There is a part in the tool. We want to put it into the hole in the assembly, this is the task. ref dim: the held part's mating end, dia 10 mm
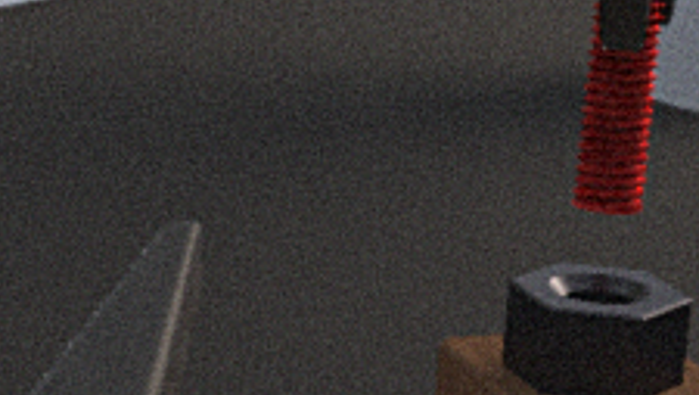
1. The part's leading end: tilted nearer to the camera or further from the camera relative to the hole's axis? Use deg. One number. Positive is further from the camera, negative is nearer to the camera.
-4
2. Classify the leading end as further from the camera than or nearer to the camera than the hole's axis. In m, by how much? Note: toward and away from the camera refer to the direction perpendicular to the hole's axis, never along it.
nearer, 0.005 m
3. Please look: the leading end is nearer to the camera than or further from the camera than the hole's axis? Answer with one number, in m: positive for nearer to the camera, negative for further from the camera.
+0.005
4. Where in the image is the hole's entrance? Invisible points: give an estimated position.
[600, 288]
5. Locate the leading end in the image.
[606, 207]
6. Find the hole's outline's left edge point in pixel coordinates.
[562, 284]
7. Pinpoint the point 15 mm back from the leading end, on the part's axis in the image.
[618, 100]
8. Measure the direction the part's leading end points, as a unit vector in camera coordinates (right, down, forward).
[-0.10, 0.98, 0.18]
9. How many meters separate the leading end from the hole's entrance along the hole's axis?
0.013 m
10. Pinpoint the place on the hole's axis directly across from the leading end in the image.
[609, 198]
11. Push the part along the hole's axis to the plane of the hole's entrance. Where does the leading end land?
[597, 299]
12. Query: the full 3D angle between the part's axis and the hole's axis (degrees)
4 deg
